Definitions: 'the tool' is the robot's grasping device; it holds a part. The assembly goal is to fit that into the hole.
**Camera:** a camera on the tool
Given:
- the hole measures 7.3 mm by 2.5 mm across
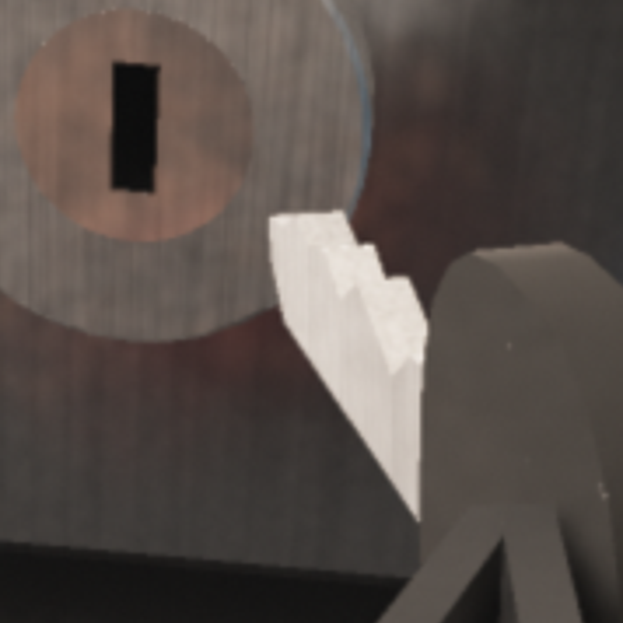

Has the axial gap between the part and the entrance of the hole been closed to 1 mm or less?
no
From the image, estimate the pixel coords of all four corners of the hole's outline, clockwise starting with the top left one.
[112, 60], [160, 65], [155, 194], [109, 189]
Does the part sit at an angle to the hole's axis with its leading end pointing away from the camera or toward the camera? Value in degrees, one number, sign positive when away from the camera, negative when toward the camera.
+9
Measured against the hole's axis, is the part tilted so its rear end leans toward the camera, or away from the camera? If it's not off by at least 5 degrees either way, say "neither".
toward
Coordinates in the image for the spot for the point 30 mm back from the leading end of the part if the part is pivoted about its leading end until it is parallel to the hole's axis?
[247, 527]
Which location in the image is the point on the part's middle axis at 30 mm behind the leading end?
[467, 465]
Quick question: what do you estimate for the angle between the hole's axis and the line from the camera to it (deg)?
21 degrees
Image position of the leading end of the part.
[292, 235]
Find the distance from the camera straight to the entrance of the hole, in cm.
12.1 cm
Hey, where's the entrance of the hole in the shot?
[134, 128]
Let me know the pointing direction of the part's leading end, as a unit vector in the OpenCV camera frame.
[-0.25, -0.46, 0.85]
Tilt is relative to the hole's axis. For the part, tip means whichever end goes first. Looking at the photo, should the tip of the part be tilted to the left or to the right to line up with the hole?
To the right.
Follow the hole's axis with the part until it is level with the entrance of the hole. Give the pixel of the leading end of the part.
[302, 169]
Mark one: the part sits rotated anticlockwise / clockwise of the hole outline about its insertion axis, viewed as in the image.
anticlockwise
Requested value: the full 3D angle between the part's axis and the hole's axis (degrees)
17 degrees
